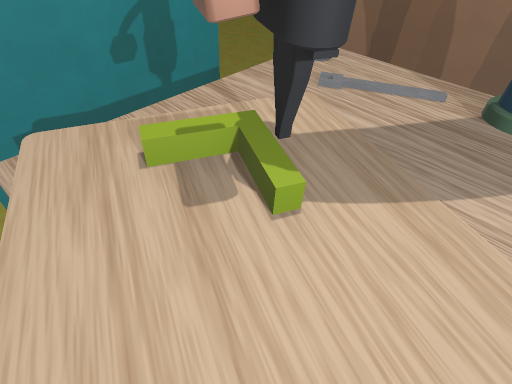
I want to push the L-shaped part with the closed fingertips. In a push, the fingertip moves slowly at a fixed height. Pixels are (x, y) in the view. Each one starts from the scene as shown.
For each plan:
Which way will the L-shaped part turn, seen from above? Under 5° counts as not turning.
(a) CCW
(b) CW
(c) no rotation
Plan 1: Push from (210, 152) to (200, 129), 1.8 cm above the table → b
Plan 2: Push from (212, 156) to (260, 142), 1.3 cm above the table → c
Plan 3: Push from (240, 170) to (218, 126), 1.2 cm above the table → c
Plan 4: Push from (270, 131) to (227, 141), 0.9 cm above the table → a
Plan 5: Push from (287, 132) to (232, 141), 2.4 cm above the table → c
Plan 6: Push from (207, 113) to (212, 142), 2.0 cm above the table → a
